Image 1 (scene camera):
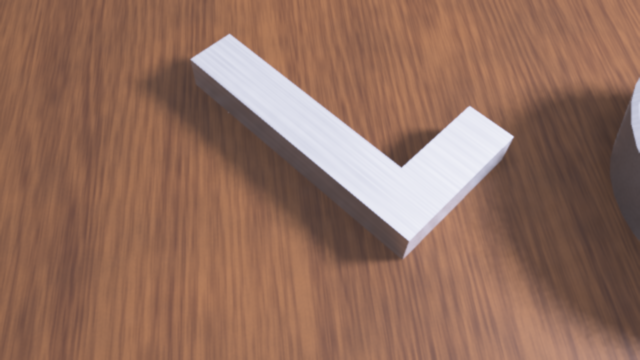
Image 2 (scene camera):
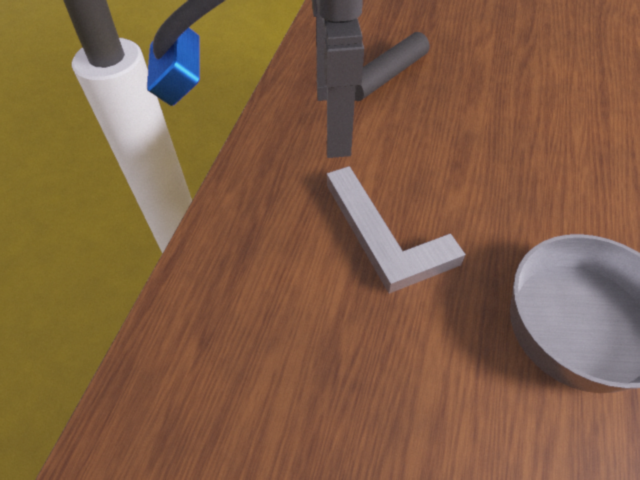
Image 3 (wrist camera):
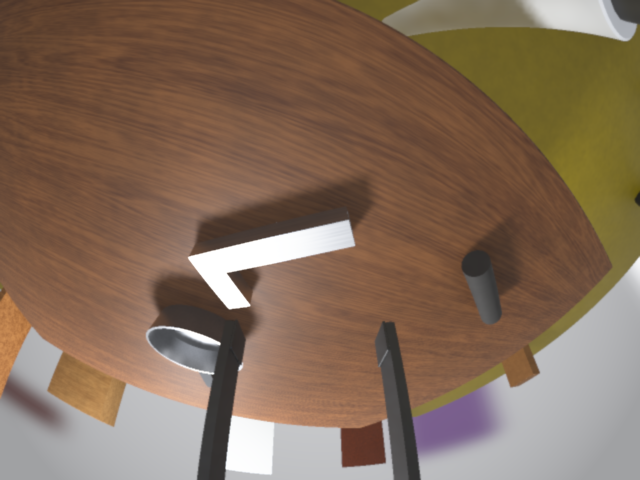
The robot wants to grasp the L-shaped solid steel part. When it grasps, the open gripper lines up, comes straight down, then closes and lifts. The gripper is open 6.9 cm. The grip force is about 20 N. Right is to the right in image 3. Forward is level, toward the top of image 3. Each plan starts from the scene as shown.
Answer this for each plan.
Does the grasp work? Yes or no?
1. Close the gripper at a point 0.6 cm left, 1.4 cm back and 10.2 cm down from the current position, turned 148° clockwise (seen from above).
No
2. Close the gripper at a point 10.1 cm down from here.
No
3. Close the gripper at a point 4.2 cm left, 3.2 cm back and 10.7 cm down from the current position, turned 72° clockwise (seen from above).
Yes
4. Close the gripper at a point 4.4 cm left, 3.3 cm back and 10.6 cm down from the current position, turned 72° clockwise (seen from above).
Yes
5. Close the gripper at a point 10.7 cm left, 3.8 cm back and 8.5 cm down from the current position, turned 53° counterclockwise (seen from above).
No
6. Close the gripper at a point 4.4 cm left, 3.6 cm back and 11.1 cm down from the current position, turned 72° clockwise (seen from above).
Yes
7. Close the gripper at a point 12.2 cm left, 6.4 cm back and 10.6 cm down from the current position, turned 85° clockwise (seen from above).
No
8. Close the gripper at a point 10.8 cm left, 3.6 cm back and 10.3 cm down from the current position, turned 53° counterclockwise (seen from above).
No
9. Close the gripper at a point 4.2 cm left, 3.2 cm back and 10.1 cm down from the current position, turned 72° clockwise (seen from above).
Yes
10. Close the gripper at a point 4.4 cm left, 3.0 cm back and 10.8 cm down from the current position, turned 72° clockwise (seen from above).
Yes
